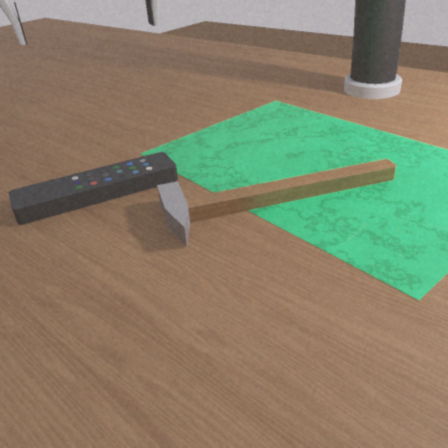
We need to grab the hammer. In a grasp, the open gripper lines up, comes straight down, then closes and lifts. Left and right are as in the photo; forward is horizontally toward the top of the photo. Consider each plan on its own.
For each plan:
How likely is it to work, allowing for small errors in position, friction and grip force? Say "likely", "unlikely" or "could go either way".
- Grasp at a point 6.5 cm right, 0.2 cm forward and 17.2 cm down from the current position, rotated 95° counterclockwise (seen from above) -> likely
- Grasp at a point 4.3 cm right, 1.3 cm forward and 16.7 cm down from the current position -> likely
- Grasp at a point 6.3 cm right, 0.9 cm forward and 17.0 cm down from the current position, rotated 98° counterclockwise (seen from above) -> could go either way
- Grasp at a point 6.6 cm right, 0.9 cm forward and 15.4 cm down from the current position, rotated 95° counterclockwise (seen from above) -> unlikely
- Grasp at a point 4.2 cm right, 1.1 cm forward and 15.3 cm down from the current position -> unlikely
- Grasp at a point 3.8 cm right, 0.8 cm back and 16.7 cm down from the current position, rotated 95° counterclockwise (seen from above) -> unlikely
